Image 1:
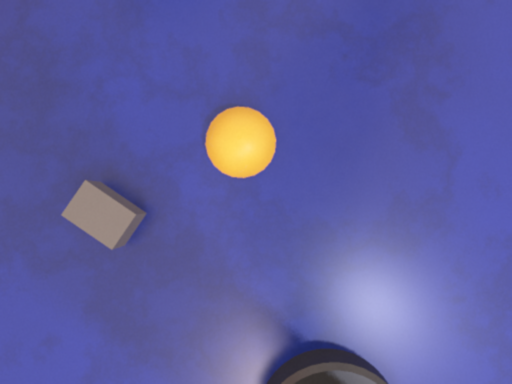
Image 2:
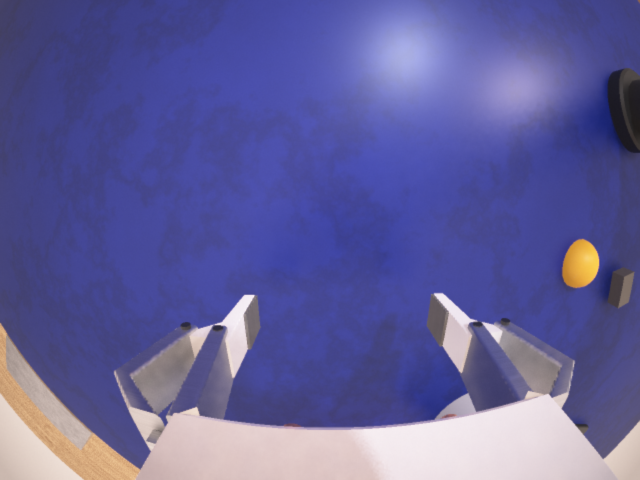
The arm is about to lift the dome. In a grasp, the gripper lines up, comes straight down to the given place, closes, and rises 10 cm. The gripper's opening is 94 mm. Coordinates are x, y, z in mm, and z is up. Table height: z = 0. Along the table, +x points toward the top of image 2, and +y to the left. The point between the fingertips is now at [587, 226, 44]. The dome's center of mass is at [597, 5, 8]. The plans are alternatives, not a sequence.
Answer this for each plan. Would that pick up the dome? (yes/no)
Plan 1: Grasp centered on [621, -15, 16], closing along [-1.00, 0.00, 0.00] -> no
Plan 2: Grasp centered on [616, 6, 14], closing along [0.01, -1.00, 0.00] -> no
